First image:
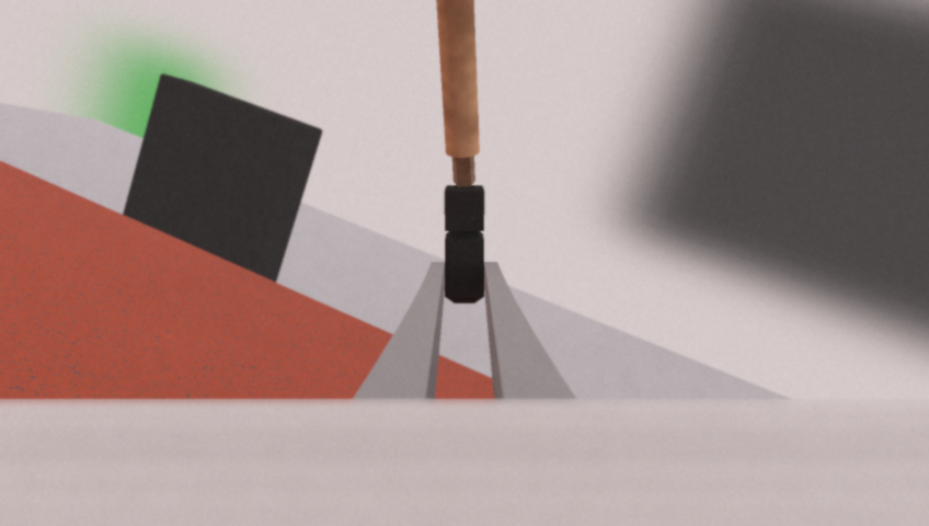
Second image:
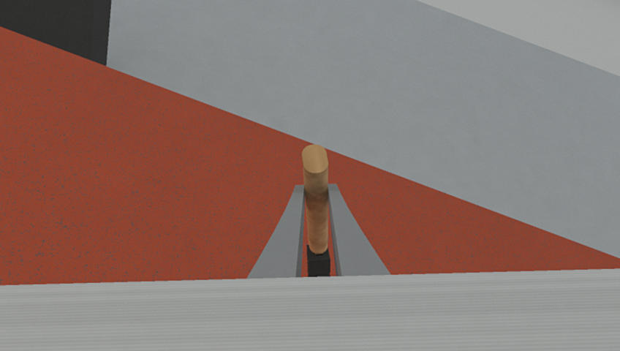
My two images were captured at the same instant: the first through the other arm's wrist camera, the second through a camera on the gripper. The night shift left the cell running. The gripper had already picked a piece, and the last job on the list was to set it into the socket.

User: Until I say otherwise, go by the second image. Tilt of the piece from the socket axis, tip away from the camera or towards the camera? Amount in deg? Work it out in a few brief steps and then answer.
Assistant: Tip at (318,249)
50 mm back along its center line: (315,180)
If it were straight, that would be at (316,142)
The difference has a component of 31.5 px towards the camera
At about 2.04 px/mm, that's 31.5 / 2.04 = 15.4 mm
Its back end leans asin(15.4 / 50) = 18° that way, so its tip points away from the camera
So: Away, 18 degrees
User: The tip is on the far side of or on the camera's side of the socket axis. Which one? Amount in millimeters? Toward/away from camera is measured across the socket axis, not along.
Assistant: Far side, 0.1 mm
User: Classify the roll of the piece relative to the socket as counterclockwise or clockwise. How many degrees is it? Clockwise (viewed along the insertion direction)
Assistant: 0 degrees
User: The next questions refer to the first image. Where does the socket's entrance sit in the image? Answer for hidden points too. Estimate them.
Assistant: (464,186)
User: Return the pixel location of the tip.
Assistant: (464,183)
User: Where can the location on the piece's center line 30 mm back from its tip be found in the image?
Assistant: (456,32)
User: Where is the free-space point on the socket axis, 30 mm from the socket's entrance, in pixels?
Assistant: (464,33)
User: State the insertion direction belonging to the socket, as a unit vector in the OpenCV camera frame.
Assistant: [0.00, 0.98, 0.21]
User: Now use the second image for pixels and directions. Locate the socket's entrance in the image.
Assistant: (318,251)
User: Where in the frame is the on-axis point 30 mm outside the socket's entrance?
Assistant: (317,192)
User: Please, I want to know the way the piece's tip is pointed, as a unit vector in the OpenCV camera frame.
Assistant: [0.03, 0.53, 0.85]
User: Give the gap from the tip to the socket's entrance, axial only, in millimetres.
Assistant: 0.7 mm
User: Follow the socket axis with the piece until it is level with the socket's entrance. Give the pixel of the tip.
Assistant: (318,251)
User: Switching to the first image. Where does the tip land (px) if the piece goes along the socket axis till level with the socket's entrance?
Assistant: (464,186)
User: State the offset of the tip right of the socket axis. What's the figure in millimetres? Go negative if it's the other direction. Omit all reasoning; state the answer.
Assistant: 0.0
